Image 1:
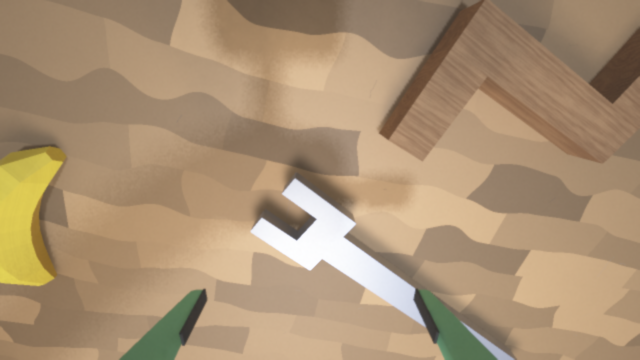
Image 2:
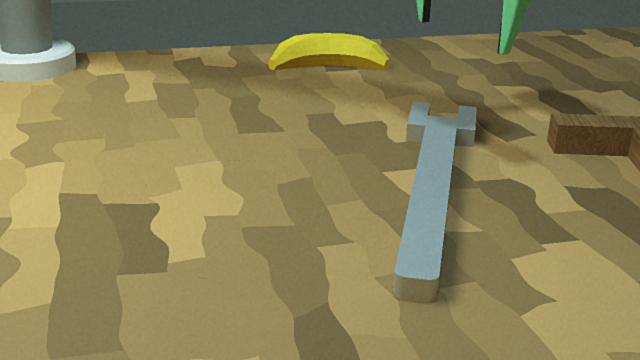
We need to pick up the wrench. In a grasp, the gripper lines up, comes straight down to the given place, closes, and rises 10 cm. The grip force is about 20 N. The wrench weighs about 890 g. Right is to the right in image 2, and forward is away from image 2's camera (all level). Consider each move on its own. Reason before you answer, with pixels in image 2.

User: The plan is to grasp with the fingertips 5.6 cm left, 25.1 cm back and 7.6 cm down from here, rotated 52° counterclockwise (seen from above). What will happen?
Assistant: Open fingertips: (327, 279) and (505, 301)
Their height above the table: 0.5 cm
Way in: clear.
The fingers overlap it by 1.0 cm from their tips.
Width at the pads: 2.3 cm
Once gripped, the pads press on it head-on.
Weight: about 890 g
Center of mass: (433, 173), 15.6 cm horizontally from the middle of where it's gripped
That's more twist than the pads can resist.
Answer: It swings in the fingers, since they grip too far from its center of mass.

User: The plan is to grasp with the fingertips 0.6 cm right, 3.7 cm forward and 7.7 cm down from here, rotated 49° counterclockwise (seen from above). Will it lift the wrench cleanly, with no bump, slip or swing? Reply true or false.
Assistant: Open fingertips: (396, 107) and (510, 119)
Their height above the table: 0.4 cm
Way in: clear.
Between the pads: nothing. They close 0.4 cm to the side of it.
Answer: false

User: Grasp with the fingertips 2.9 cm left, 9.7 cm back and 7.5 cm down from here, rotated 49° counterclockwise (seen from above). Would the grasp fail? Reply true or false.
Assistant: Open fingertips: (363, 166) and (499, 182)
Their height above the table: 0.6 cm
Way in: clear.
The fingers overlap it by 0.8 cm from their tips.
Width at the pads: 2.4 cm
Once gripped, the pads press on it head-on.
Weight: about 890 g
Center of mass: (433, 173), 0.1 cm horizontally from the middle of where it's gripped
The pads can hold that.
Answer: false

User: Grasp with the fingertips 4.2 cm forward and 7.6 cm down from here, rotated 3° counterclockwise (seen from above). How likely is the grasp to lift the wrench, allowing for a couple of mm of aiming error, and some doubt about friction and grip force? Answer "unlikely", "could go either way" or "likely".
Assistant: Open fingertips: (411, 93) and (482, 127)
Their height above the table: 0.5 cm
Way in: clear.
The fingers overlap it by 0.9 cm from their tips.
They only catch its edge, so the first finger pushes it aside.
Answer: unlikely

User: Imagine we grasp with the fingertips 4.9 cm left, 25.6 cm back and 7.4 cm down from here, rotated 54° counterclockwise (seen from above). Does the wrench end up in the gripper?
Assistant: Open fingertips: (339, 284) and (520, 302)
Their height above the table: 0.6 cm
Way in: clear.
The fingers overlap it by 0.8 cm from their tips.
They meet a corner or a slope.
That's too steep for friction to hold.
Answer: No

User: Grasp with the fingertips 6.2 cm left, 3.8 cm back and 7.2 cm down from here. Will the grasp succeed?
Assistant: Open fingertips: (348, 118) and (414, 161)
Their height above the table: 0.8 cm
Way in: a finger hits the wrench at (419, 154).
Answer: No
